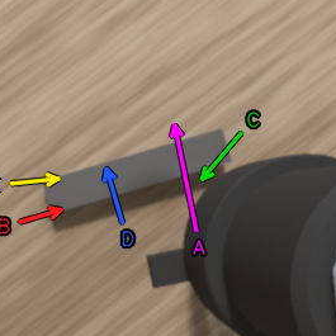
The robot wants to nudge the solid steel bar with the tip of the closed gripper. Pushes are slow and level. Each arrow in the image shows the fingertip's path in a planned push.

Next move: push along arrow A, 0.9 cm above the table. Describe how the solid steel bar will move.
It slides, and turns counterclockwise by about 30° (seen from above).

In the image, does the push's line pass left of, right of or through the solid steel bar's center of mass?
Right of it

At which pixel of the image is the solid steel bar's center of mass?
(134, 171)
